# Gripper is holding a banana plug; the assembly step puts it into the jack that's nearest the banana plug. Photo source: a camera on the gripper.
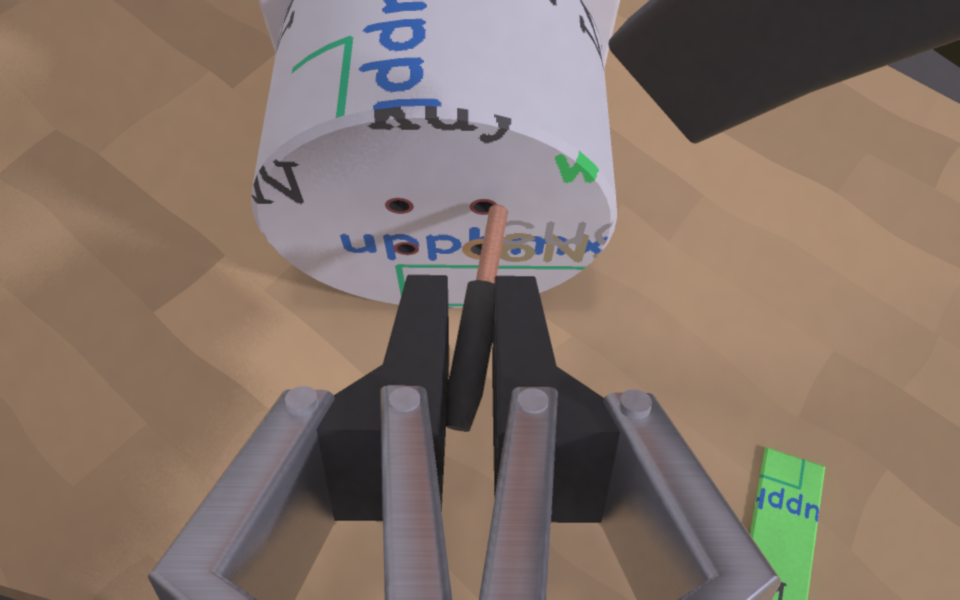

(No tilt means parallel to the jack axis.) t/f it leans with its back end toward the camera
false
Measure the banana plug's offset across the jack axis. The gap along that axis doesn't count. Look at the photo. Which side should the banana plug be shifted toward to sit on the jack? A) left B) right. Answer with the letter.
A
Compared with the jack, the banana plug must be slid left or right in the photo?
Left
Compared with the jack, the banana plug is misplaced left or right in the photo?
Right
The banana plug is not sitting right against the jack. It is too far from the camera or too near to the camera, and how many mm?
Too near to the camera, by 4.2 mm.
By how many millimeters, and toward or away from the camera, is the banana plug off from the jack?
4.2 mm toward the camera.
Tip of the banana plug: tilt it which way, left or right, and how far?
10° to the left
